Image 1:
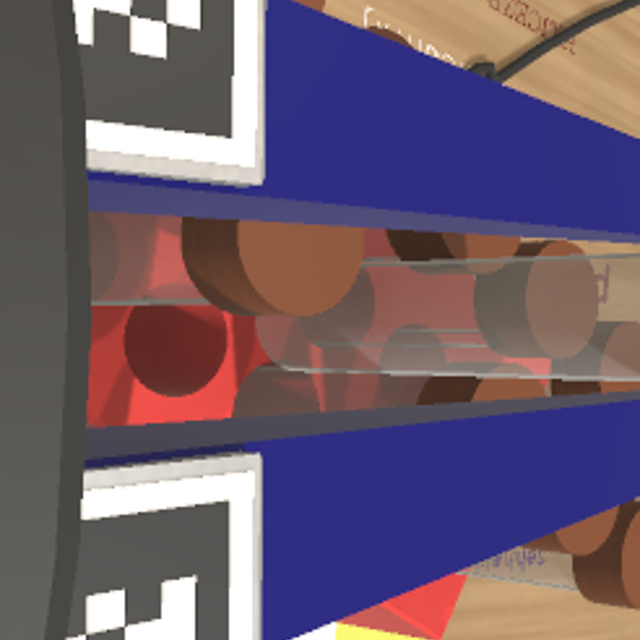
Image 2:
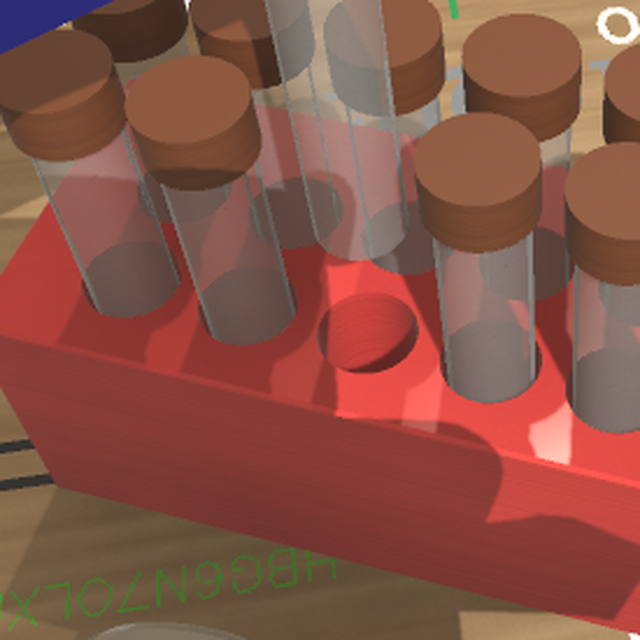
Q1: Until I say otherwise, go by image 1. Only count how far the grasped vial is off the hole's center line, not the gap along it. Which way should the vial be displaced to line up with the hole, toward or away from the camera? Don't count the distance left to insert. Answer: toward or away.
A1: toward
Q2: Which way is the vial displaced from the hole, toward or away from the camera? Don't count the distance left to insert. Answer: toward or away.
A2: away
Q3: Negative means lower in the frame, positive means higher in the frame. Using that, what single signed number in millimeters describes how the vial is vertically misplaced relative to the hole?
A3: +3.1 mm
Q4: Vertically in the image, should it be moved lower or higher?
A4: Lower
